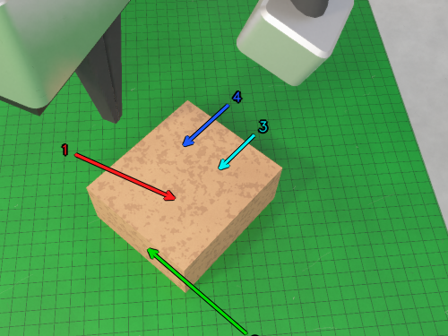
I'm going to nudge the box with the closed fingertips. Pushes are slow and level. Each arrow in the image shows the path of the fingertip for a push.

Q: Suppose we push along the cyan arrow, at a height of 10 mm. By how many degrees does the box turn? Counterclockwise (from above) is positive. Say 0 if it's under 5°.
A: 0
